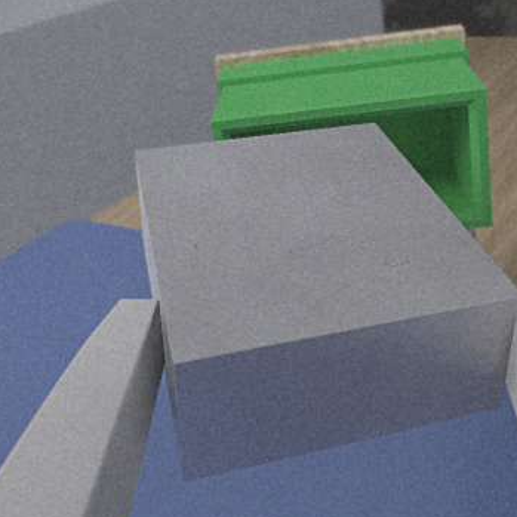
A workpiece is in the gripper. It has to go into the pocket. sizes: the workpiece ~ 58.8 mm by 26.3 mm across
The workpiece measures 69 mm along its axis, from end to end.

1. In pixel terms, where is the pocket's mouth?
[355, 175]
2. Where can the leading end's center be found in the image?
[260, 182]
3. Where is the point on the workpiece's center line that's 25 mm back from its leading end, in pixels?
[286, 239]
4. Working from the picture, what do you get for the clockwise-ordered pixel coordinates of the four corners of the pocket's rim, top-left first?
[230, 136], [469, 107], [475, 213], [248, 239]
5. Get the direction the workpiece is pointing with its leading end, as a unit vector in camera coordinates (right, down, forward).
[-0.28, -0.43, 0.86]
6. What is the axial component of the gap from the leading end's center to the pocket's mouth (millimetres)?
17.2
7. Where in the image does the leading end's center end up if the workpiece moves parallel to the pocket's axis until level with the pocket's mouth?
[264, 156]
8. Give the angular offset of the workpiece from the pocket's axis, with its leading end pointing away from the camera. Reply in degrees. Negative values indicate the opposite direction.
-7
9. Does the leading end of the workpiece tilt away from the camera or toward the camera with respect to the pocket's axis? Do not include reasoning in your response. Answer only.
toward
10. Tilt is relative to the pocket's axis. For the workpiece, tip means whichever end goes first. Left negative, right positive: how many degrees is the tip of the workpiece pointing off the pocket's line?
-17°
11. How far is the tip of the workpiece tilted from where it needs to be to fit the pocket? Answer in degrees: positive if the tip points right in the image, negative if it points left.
-17°
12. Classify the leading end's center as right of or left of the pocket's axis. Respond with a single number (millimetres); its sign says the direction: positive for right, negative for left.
-24.6
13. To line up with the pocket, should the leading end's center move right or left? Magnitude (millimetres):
24.6 mm right
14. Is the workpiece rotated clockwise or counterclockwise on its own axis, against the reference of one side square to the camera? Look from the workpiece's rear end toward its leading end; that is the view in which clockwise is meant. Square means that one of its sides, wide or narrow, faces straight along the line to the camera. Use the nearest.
clockwise
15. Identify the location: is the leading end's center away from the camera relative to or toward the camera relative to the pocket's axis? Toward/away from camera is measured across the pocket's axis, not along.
toward
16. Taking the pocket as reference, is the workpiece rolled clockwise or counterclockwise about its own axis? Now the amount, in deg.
7 degrees clockwise
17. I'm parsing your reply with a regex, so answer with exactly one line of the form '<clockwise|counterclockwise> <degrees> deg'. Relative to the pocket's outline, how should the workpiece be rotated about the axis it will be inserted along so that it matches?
counterclockwise 7 deg
